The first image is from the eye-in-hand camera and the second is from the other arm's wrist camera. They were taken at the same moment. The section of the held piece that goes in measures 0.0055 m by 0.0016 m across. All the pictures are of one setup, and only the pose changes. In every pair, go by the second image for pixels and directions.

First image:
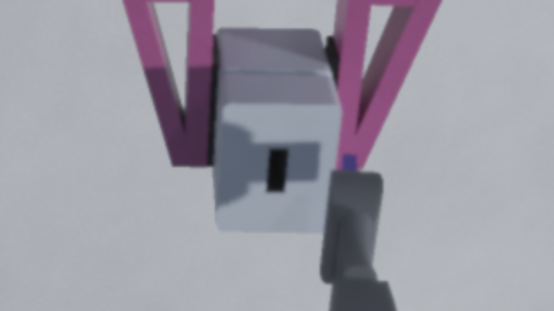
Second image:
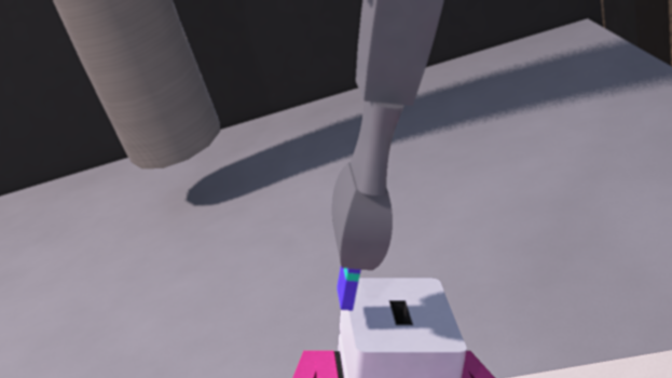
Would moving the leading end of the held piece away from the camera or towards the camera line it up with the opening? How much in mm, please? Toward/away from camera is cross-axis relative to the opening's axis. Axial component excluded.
Away, 3.0 mm
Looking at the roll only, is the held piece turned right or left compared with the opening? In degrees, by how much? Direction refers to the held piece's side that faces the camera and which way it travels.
0 degrees
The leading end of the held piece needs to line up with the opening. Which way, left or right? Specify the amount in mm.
Right, 7.6 mm
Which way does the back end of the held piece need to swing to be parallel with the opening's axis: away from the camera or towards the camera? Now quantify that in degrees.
Towards, 1 degree
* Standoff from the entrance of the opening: 3.0 mm

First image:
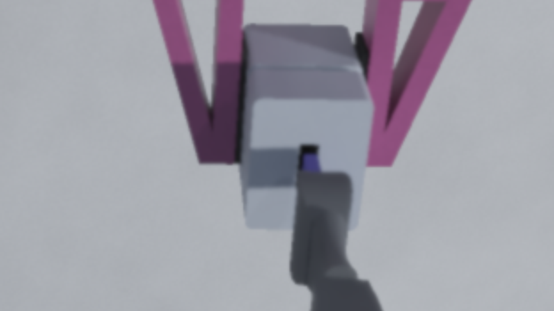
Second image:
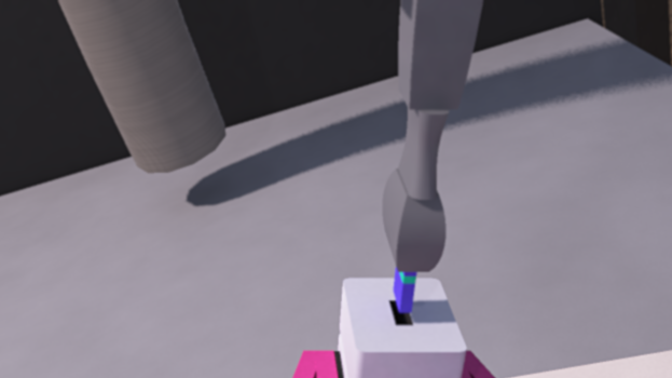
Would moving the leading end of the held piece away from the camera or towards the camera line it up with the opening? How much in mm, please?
0.0 mm
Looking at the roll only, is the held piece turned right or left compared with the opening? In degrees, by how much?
0 degrees
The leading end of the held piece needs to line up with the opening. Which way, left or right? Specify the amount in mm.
0.0 mm
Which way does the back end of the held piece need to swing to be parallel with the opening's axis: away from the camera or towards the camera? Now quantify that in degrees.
0 degrees
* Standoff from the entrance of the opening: 1.7 mm

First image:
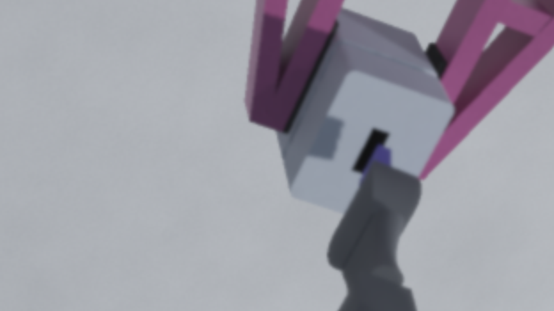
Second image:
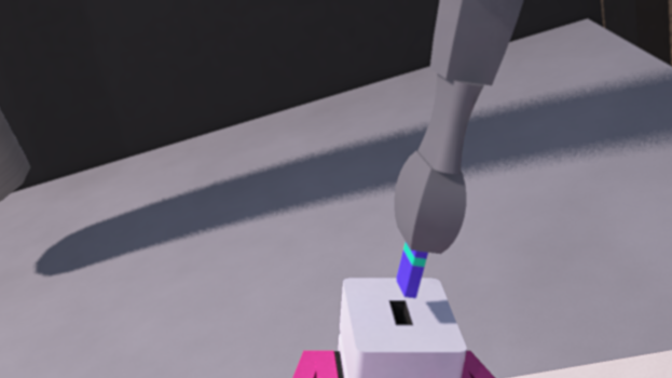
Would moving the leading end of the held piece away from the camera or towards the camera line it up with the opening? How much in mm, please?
Away, 0.2 mm
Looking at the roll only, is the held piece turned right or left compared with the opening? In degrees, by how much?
Right, 1 degree
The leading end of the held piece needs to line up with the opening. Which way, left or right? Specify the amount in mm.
Left, 0.3 mm
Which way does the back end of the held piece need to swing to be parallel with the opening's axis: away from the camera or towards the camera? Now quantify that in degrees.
Towards, 9 degrees
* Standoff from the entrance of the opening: 3.8 mm
